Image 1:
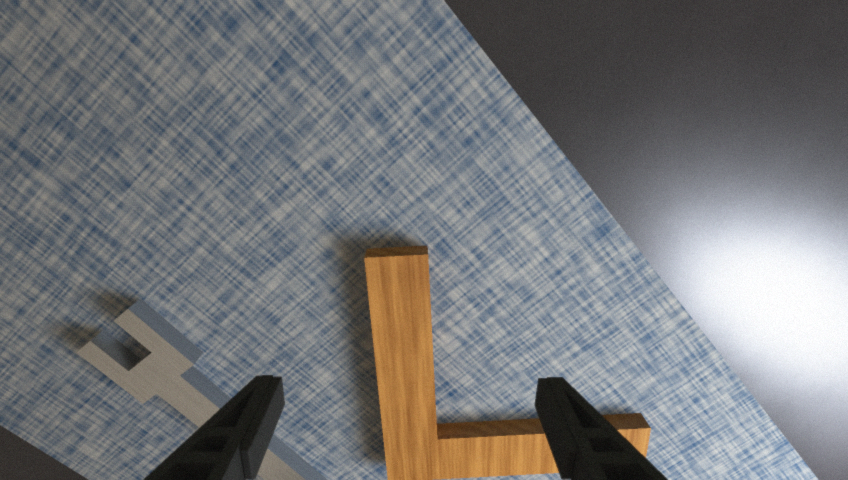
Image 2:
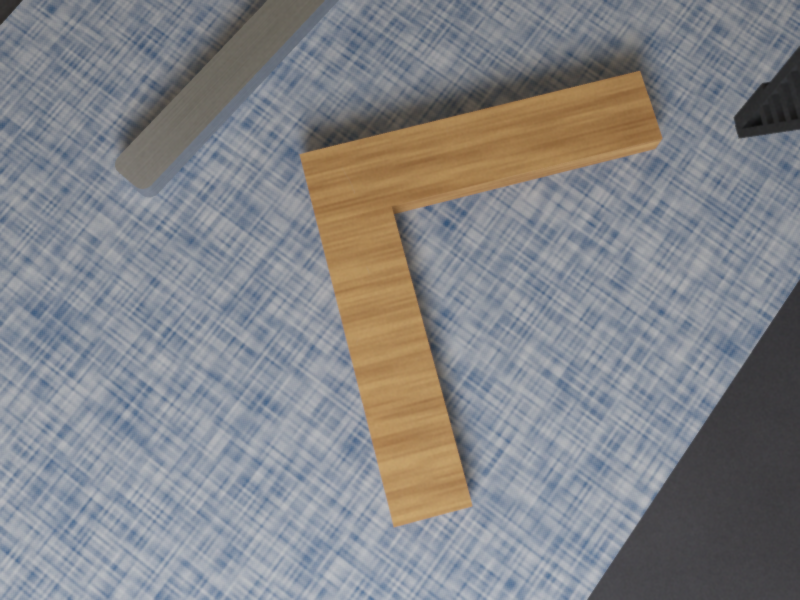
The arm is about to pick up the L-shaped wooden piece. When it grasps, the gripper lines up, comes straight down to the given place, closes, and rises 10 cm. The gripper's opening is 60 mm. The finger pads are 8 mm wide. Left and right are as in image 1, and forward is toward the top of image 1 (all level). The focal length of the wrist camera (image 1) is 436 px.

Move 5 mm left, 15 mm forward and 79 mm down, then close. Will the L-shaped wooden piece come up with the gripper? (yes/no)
no

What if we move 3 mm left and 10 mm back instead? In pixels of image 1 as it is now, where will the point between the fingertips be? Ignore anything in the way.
(399, 422)

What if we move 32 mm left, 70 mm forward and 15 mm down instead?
(258, 78)
